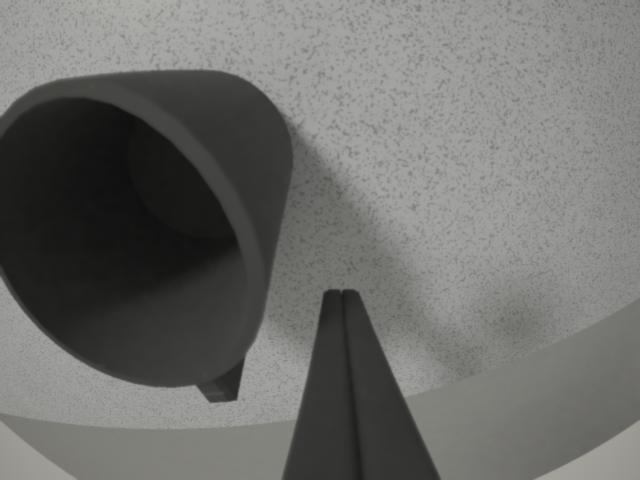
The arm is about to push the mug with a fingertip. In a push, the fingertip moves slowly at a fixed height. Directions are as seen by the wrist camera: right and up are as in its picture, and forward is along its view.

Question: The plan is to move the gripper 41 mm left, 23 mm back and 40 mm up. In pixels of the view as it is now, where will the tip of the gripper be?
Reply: (202, 163)

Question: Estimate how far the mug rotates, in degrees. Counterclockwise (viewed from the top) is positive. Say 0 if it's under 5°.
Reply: 35
